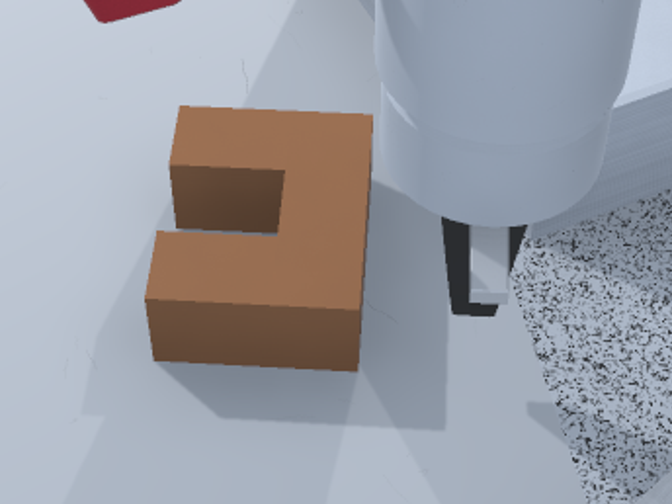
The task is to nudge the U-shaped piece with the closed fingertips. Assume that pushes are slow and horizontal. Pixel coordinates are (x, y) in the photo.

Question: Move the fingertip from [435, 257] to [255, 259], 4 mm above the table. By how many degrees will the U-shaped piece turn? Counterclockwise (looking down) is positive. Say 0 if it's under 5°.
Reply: 0
